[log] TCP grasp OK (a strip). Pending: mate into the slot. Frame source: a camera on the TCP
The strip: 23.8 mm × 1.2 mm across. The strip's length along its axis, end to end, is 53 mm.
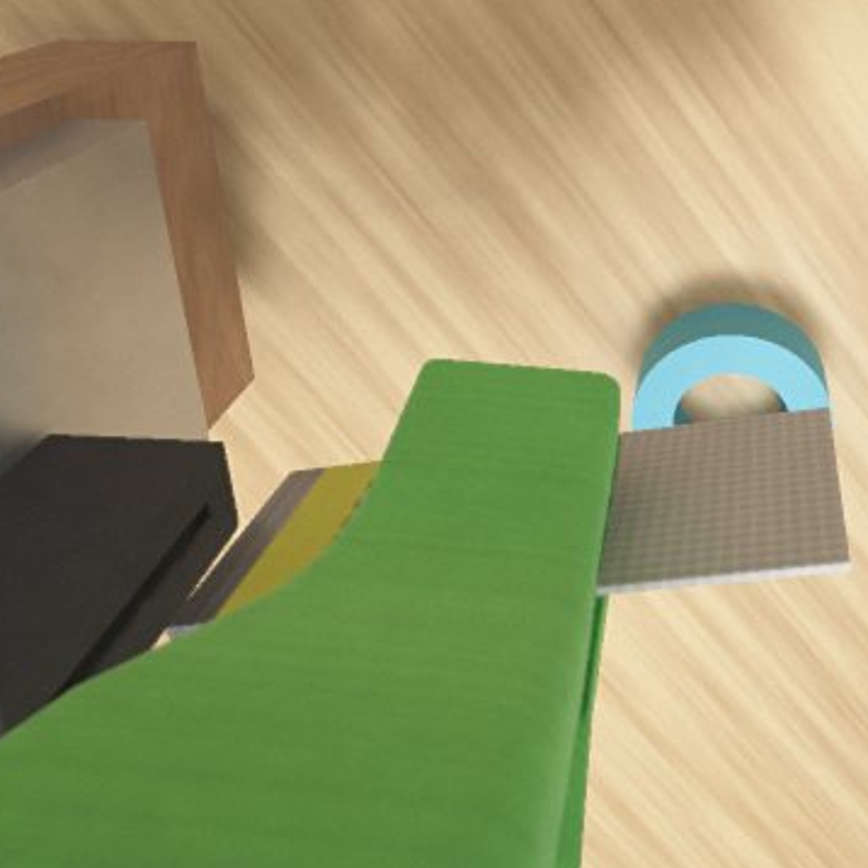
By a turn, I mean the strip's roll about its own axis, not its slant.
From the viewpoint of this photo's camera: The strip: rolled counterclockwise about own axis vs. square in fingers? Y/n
No
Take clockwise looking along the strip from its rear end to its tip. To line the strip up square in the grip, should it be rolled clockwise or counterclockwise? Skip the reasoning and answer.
Counterclockwise
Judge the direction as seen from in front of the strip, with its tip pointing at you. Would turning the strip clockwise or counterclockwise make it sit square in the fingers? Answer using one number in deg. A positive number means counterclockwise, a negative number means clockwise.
-12
